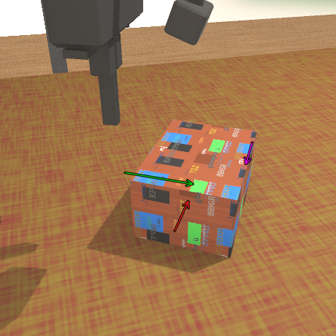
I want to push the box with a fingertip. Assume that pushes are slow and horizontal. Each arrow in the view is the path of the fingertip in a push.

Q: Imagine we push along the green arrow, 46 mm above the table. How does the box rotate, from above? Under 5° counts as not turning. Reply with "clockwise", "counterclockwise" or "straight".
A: counterclockwise

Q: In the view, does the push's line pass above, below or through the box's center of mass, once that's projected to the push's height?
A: Below it

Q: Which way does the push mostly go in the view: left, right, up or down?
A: right

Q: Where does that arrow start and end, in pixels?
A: From [124, 172] to [192, 183]
